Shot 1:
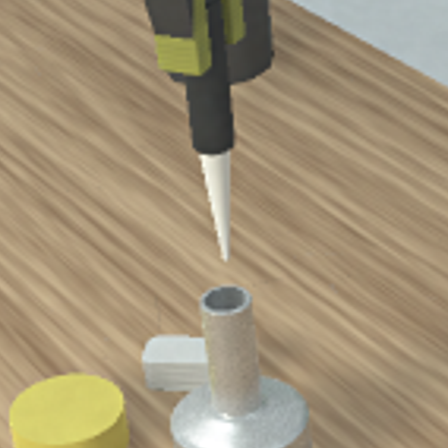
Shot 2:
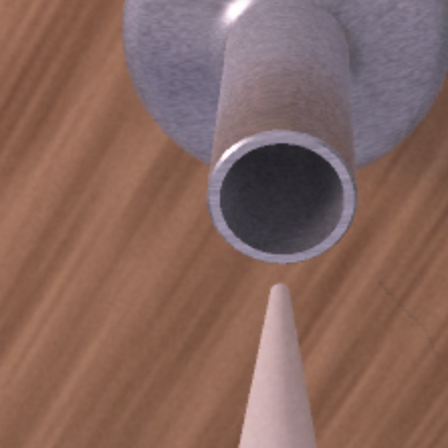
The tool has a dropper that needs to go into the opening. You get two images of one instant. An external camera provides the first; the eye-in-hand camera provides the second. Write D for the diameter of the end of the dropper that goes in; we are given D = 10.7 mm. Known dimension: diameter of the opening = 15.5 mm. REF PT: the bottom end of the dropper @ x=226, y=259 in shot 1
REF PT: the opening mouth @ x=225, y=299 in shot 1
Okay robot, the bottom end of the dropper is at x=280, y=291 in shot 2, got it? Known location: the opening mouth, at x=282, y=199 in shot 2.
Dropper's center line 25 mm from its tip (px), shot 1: x=219, y=197
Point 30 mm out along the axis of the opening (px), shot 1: x=216, y=227
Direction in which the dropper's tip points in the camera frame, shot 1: [0.10, 0.82, 0.57]
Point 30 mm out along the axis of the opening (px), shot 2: x=277, y=337
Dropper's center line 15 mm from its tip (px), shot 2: x=279, y=369
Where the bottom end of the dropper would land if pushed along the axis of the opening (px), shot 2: x=282, y=216
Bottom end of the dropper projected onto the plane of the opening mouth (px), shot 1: x=231, y=300
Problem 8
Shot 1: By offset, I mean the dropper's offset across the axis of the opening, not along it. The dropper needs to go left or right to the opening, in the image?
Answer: Left
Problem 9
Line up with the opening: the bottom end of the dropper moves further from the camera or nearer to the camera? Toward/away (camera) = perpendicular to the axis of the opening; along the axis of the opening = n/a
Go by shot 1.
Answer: Further
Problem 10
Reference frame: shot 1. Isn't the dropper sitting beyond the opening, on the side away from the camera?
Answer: No
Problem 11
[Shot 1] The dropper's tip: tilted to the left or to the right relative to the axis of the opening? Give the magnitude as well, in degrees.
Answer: 0°
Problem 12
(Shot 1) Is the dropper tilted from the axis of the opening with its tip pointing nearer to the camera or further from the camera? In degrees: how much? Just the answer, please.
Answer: 1° nearer
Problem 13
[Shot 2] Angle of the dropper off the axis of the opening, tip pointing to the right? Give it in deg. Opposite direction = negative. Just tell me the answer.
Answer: -1
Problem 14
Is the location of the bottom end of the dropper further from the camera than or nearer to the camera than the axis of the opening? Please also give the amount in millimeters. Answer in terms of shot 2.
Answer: 2.4 mm further
